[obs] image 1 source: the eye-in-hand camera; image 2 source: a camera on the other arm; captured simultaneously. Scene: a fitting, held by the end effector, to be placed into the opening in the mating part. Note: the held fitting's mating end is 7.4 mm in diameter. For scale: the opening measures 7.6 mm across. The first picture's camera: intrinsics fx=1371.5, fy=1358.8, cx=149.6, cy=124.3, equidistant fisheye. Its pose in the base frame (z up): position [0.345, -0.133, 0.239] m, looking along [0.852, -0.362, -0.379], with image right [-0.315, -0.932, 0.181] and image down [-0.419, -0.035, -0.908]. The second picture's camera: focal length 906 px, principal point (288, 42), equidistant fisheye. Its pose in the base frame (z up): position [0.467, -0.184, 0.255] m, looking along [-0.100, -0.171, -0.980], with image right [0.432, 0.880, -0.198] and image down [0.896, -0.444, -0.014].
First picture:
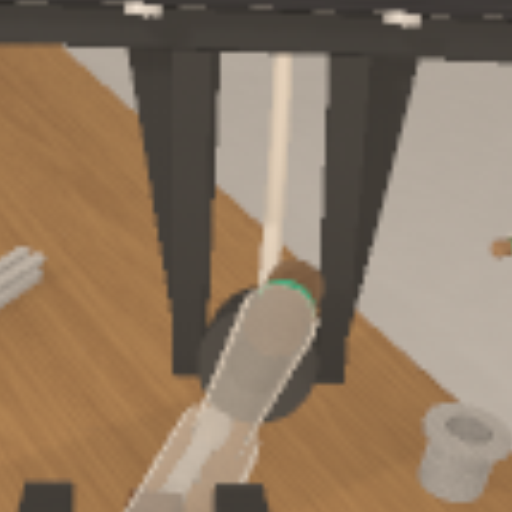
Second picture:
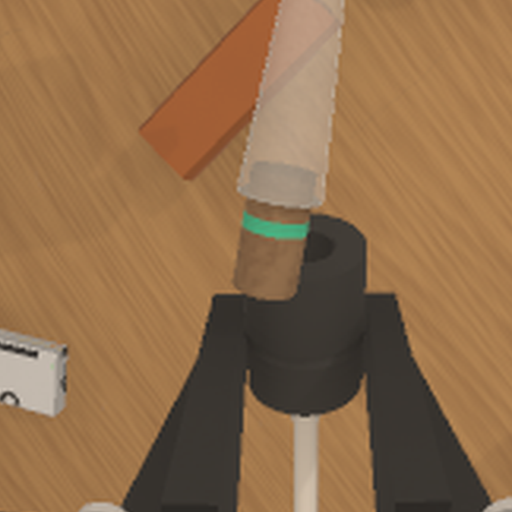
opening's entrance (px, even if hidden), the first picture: (257, 365)
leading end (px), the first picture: (296, 284)
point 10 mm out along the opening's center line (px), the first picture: (254, 379)
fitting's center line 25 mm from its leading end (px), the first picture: (253, 369)
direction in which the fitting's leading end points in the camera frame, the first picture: [0.29, -0.29, 0.91]
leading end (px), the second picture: (264, 289)
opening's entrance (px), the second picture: (303, 244)
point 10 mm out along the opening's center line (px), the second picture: (303, 175)
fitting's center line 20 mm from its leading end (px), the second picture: (293, 119)
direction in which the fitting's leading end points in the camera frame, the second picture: [-0.16, 0.98, 0.05]
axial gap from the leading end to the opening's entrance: 1.3 mm
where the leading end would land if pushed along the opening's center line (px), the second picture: (264, 298)
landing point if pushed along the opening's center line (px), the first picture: (296, 282)
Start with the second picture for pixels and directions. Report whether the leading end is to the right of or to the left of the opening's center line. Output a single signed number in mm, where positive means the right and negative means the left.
-4.9
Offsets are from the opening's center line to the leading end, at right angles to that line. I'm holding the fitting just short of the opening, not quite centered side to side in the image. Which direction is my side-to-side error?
Leftward.
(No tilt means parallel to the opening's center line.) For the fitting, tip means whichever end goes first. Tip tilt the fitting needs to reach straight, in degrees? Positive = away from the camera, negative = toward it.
+17°
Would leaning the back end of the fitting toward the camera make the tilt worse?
No
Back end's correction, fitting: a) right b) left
b
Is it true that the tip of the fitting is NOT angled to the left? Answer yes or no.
no
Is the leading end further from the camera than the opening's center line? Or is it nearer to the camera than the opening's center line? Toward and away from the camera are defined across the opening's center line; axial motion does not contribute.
nearer
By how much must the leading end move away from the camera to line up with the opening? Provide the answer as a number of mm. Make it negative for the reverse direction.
11.3
